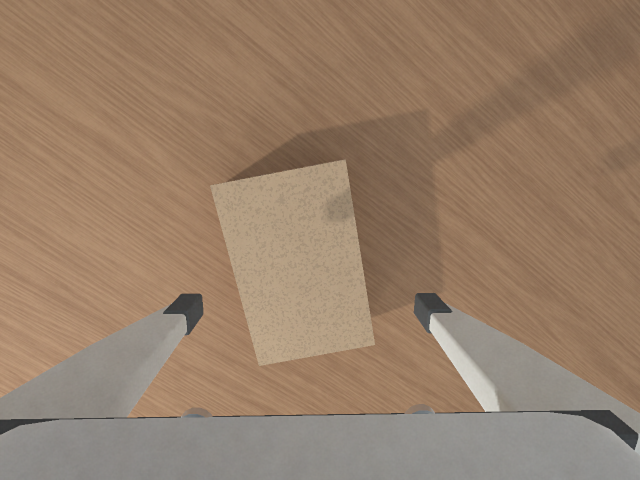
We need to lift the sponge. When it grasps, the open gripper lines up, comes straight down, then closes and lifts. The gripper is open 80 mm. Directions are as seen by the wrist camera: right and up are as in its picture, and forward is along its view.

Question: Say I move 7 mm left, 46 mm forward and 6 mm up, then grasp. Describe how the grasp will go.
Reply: It's held firmly, and lifts cleanly.

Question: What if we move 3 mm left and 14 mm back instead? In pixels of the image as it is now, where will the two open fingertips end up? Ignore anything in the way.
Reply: (176, 313) and (416, 312)

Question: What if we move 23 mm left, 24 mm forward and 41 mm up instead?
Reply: (173, 202) and (349, 204)

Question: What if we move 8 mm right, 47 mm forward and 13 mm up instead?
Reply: (252, 260) and (402, 260)

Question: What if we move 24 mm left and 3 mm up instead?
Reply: (139, 297) and (351, 296)

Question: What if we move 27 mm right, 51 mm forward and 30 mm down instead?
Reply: (288, 339) and (434, 338)
